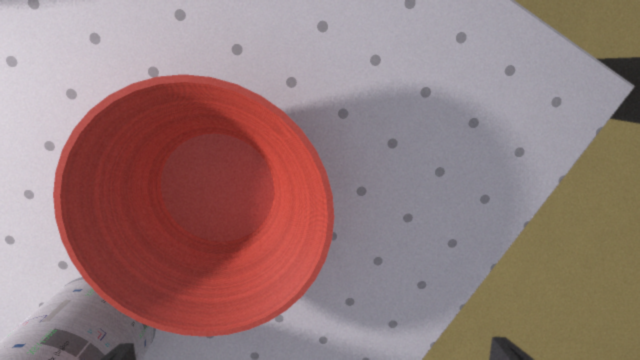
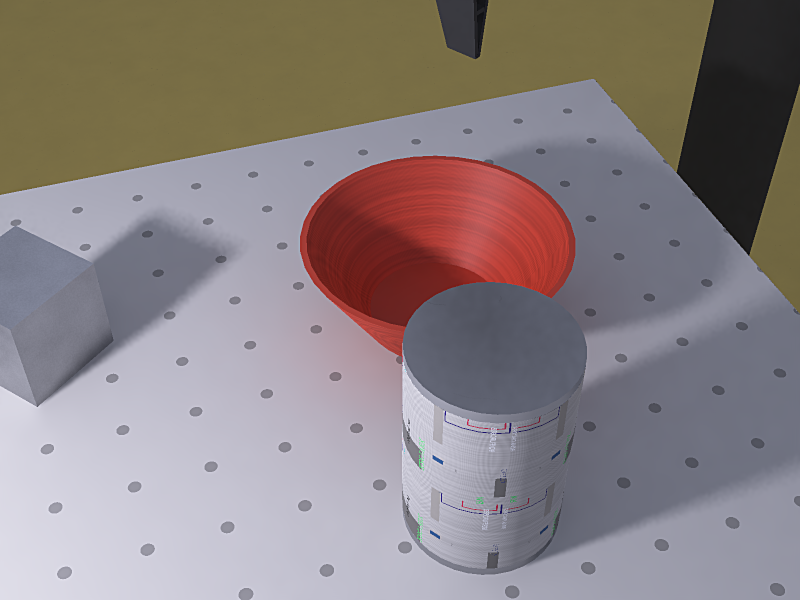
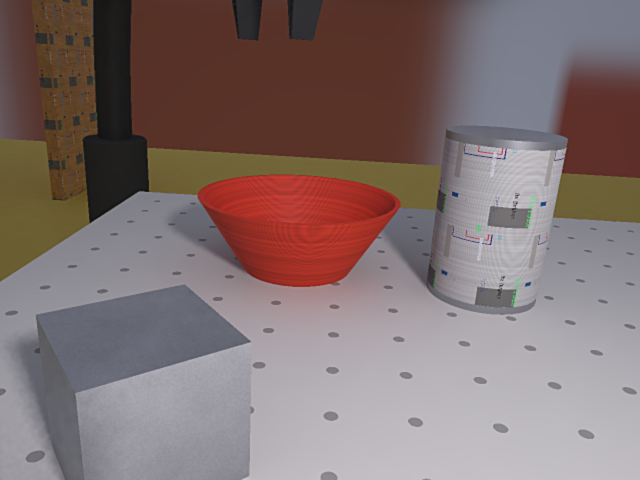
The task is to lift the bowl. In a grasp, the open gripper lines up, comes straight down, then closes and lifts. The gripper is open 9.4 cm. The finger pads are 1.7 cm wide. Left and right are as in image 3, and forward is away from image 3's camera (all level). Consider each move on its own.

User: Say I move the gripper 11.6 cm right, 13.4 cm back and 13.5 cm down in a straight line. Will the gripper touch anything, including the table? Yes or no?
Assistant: Yes

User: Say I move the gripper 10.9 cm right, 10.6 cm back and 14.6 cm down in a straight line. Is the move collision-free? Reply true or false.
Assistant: false

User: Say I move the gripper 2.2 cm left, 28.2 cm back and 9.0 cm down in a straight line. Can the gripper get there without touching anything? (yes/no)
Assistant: yes

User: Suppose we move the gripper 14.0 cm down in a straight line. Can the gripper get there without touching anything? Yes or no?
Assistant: Yes

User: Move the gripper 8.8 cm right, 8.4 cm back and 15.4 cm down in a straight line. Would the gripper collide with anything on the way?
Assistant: Yes
